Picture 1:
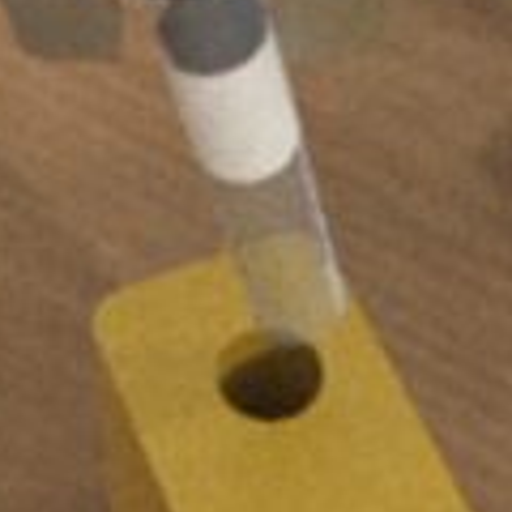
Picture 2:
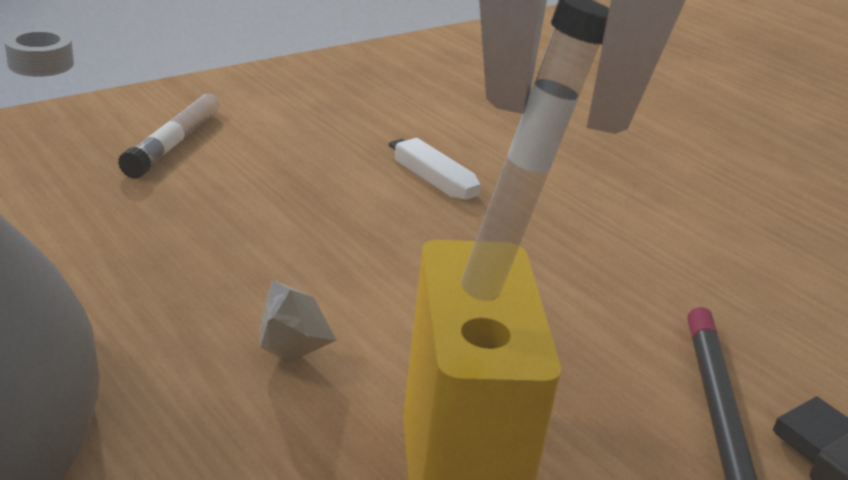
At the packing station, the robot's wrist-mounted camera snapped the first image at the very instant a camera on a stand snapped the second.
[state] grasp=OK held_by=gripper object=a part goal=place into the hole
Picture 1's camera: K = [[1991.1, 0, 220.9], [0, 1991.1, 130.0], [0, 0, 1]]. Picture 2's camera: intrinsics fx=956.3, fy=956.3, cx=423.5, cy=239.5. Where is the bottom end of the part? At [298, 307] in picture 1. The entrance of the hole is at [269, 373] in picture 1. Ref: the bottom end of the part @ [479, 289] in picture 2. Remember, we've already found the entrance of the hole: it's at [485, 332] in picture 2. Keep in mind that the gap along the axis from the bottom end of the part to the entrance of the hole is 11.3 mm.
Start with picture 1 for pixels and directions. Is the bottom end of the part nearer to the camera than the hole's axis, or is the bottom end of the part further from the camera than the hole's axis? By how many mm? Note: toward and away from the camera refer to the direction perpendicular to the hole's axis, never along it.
further, 1 mm
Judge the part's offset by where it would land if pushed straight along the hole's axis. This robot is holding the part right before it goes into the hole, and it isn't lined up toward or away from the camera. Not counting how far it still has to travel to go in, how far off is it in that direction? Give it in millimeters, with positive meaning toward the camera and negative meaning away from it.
-1 mm
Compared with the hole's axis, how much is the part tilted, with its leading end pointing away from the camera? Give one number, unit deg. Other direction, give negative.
6
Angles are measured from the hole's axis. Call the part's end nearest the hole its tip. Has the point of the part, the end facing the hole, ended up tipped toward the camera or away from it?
Away from it
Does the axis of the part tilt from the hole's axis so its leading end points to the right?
yes
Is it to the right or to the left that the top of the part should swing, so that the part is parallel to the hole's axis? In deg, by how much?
right, 9°
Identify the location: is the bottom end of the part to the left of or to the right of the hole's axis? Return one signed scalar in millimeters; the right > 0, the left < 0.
3
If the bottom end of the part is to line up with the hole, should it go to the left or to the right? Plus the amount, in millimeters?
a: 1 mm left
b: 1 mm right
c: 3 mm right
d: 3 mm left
d
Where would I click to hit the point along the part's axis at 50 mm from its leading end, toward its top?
[208, 14]
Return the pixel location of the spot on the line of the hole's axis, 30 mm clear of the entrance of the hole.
[273, 202]
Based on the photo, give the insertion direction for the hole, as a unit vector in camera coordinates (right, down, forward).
[0.01, 0.62, 0.79]
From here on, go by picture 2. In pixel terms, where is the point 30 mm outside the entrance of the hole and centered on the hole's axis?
[504, 218]
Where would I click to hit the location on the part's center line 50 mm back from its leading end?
[560, 80]
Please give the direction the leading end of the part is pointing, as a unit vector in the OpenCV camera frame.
[-0.28, 0.83, 0.48]
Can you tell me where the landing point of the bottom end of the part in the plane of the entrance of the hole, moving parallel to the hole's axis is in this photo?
[473, 331]
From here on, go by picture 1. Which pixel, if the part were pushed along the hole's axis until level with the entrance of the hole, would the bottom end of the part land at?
[296, 368]
